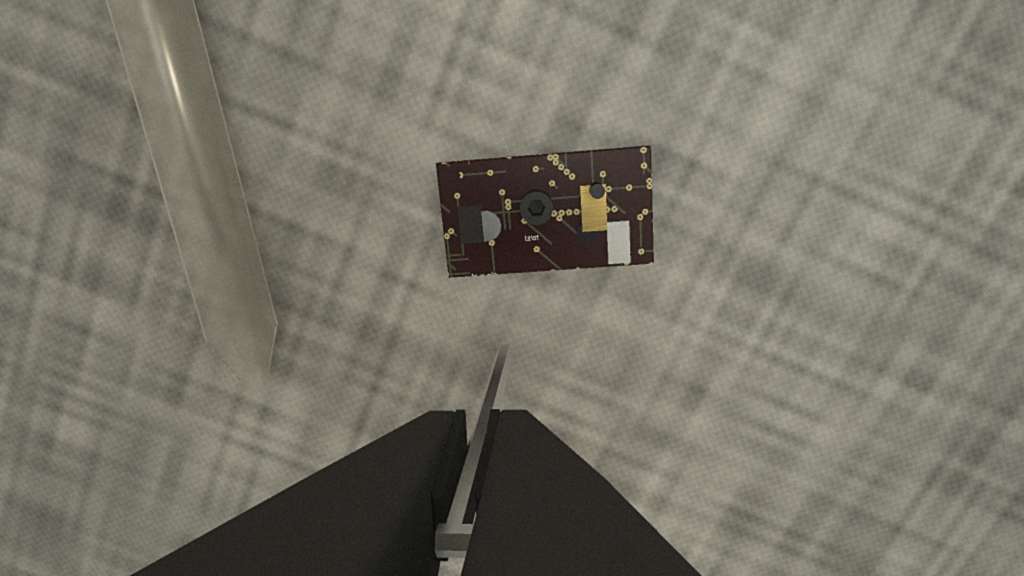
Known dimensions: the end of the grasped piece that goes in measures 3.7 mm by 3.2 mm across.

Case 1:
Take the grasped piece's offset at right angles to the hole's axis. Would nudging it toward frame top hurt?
No

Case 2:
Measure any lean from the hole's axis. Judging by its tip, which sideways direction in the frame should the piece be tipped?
Left

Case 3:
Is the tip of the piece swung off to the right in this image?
Yes.

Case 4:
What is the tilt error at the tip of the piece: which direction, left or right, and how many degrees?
Right, 1.9°

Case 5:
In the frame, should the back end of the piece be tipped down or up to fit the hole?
down

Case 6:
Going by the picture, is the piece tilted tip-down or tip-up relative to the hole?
tip-down

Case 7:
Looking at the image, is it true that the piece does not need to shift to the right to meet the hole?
No

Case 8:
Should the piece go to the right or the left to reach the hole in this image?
The right

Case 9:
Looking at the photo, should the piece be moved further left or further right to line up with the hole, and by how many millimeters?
Further right, 6.5 mm
